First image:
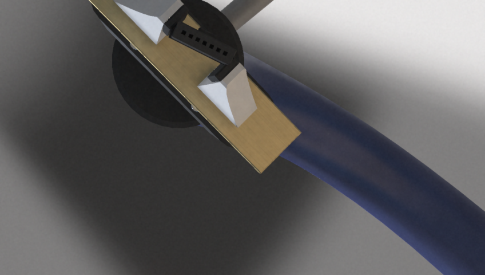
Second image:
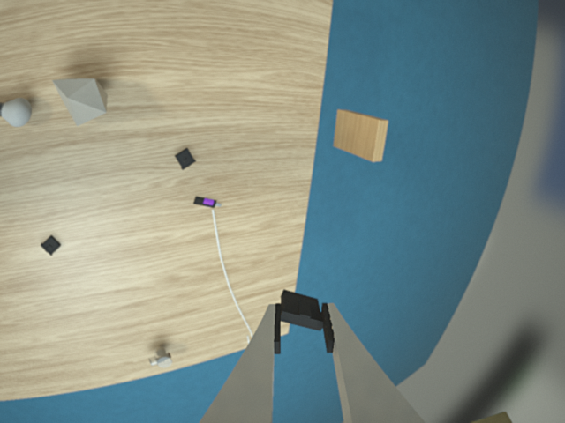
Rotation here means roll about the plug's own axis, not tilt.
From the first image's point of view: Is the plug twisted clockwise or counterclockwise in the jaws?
Counterclockwise
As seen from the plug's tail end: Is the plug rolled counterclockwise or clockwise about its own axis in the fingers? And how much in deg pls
Clockwise, 20°
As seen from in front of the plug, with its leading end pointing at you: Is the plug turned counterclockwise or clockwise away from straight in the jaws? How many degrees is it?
Counterclockwise, 20°
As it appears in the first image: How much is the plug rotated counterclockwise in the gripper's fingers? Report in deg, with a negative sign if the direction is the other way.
20
